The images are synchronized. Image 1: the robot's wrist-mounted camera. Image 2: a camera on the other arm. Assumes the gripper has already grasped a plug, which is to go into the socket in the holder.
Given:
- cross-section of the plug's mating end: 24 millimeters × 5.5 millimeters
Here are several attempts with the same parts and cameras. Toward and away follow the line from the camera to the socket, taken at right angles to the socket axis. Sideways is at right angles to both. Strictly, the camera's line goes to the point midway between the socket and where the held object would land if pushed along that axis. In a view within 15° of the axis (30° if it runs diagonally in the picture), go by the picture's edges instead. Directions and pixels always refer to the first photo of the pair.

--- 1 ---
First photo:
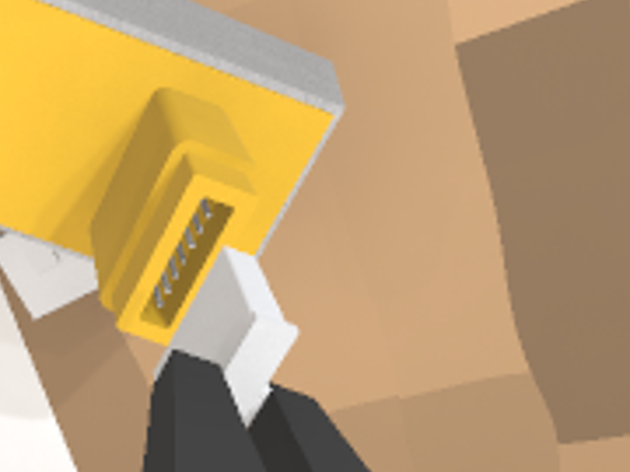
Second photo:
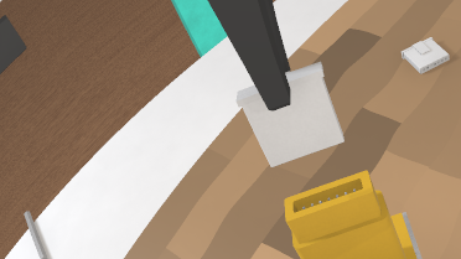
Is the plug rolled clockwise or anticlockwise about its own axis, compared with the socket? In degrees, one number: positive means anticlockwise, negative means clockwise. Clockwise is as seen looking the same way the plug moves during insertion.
0
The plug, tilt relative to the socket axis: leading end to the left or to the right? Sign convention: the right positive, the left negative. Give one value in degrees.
0
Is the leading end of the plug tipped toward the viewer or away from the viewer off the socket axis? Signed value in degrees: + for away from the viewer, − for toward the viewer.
0
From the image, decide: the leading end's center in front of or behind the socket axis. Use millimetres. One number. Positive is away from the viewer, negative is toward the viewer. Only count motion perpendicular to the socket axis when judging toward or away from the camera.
0.0
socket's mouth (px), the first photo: (185, 265)
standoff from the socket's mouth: 19.0 mm

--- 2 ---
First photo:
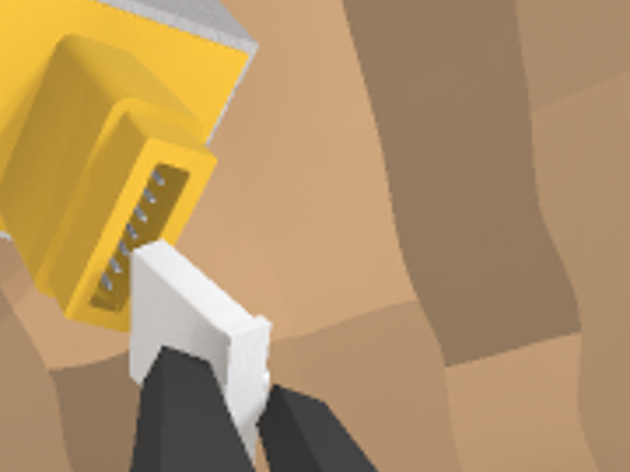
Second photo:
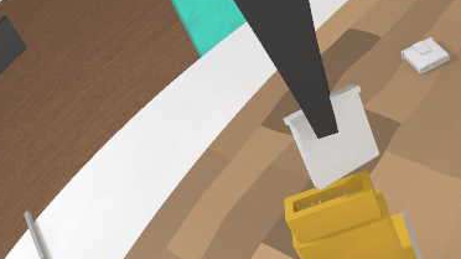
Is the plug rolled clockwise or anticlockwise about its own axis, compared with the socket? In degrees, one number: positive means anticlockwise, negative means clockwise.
28
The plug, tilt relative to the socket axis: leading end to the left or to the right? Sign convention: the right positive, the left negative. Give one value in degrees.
-9
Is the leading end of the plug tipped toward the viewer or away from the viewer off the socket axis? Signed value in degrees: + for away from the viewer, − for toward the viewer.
-11
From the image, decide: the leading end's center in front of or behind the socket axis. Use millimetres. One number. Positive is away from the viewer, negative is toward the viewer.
8.9
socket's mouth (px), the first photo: (138, 241)
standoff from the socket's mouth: 3.4 mm

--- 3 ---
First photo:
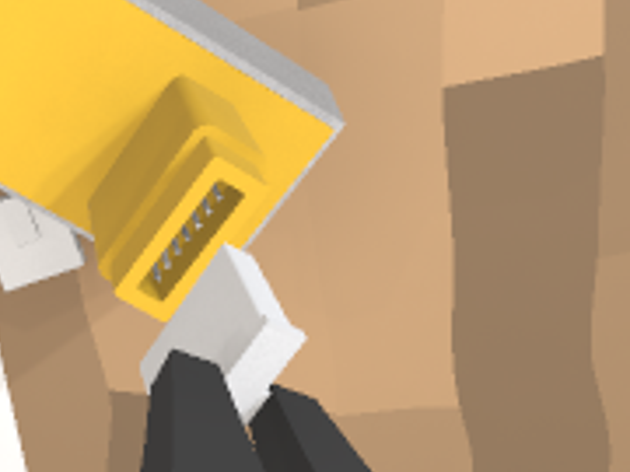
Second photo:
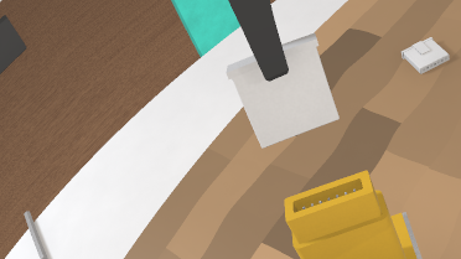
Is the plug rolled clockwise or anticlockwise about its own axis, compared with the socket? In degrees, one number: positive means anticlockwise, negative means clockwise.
4
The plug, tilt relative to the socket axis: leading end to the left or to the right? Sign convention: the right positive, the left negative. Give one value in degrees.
-2
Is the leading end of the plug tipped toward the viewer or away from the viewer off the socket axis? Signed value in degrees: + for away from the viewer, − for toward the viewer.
-3
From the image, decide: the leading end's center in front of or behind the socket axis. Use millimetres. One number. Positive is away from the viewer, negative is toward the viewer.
-2.1
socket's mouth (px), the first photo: (189, 243)
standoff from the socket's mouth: 28.6 mm

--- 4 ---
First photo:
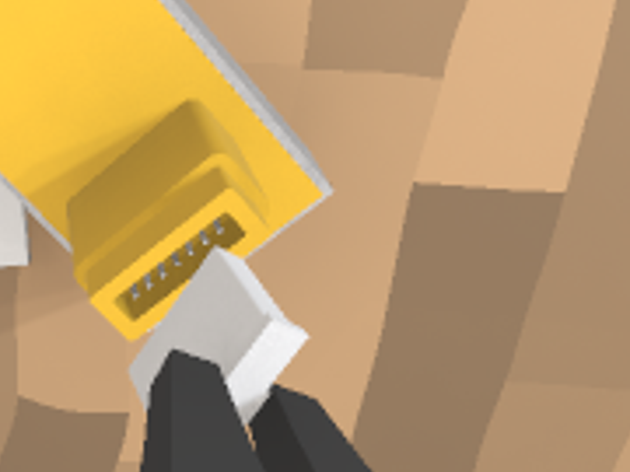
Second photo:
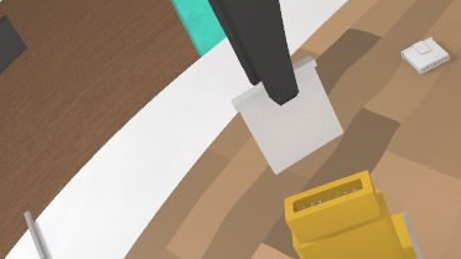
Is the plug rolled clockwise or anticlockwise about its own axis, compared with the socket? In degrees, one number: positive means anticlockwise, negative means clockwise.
18
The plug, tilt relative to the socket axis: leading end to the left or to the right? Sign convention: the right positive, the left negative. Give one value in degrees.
-7
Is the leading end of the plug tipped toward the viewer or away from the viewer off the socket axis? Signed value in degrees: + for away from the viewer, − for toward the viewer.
-3
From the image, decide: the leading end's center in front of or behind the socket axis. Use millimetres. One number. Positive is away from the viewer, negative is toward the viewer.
-2.0
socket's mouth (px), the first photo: (178, 268)
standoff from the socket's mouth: 20.3 mm

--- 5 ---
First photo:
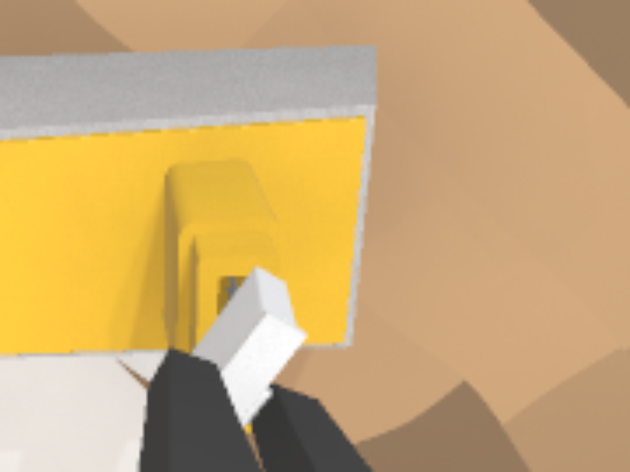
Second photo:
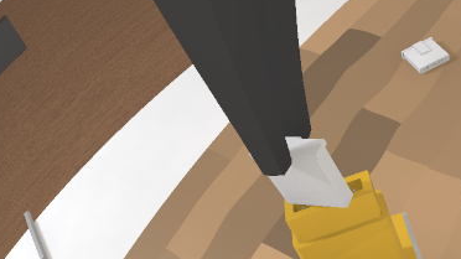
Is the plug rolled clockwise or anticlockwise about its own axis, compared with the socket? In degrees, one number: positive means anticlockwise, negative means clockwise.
-33
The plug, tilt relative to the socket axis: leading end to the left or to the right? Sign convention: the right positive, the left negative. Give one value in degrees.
4
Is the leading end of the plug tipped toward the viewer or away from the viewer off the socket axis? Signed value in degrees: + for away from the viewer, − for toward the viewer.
7
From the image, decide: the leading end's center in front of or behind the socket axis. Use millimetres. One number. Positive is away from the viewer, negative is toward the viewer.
-2.8
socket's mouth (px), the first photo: (235, 348)
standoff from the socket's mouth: 0.9 mm
